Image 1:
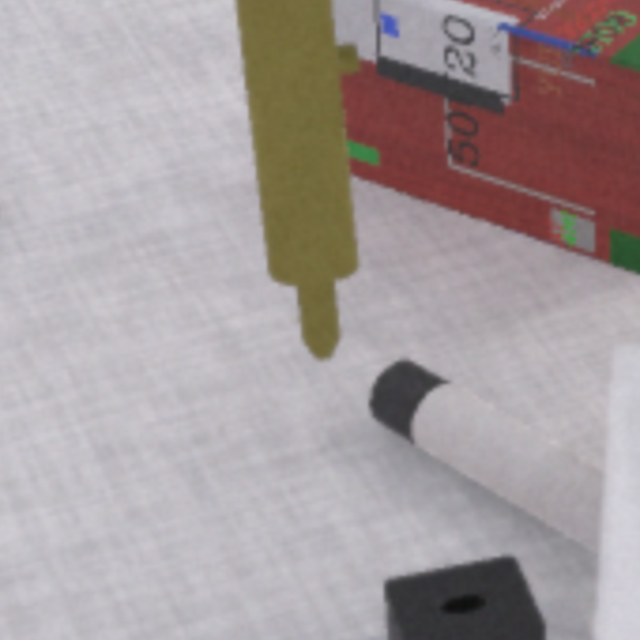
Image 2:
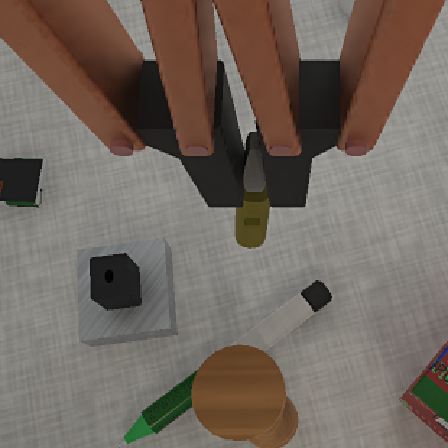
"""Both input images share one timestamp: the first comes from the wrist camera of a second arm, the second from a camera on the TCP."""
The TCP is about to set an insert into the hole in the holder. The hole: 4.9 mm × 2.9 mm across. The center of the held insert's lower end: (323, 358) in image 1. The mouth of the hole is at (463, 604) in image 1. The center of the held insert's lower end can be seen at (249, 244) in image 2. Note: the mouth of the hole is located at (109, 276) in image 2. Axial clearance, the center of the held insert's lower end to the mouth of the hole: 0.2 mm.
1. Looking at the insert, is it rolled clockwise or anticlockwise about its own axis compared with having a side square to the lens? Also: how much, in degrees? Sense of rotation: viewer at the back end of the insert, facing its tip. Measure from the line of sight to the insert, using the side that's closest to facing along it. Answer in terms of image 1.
Hard to tell from this view: somewhere between 3 deg clockwise and 28 deg anticlockwise. I'd look again from closer, or from another side.
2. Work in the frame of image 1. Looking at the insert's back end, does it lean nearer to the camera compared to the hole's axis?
no
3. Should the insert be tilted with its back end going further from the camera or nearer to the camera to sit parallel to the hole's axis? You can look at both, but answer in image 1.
nearer
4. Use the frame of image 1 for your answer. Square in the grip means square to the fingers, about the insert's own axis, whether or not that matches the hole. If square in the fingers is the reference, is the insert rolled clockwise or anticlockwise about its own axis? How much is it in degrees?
0 deg
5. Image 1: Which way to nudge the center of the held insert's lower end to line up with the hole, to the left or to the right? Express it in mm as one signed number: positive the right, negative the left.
13.8
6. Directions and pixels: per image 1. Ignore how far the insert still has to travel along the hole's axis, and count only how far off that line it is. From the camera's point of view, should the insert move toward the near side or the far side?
Toward the near side.
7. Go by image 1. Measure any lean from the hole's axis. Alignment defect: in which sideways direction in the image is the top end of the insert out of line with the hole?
Left
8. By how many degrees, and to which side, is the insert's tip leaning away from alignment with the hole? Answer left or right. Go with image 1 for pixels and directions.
2 degrees, right
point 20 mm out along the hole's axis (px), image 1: (456, 455)
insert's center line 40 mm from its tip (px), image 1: (288, 46)
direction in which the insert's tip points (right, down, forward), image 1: [0.08, 0.85, 0.53]
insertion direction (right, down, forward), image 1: [0.05, 0.78, 0.62]
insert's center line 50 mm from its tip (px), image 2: (254, 184)
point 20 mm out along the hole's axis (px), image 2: (90, 259)
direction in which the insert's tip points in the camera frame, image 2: [-0.12, 0.34, 0.93]
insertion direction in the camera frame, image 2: [0.00, 0.33, 0.95]
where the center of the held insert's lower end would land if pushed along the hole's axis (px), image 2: (249, 244)
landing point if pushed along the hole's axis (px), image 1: (323, 359)
